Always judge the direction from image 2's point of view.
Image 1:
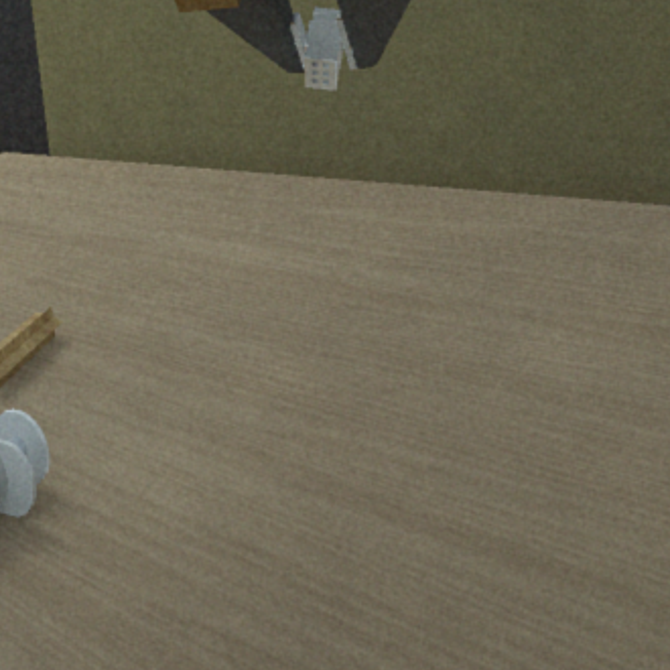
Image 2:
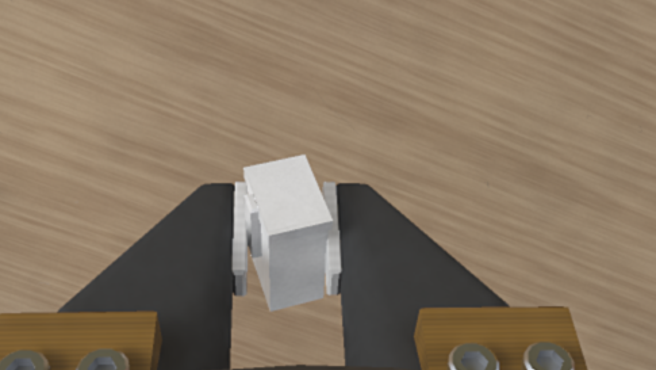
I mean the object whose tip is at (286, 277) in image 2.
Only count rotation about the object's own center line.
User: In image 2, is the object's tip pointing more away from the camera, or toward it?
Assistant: Away

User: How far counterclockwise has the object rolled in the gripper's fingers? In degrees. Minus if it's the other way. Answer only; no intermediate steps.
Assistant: 16

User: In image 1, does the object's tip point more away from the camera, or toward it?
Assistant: Toward

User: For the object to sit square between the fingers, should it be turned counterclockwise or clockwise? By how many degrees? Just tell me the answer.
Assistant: Clockwise, 16 degrees
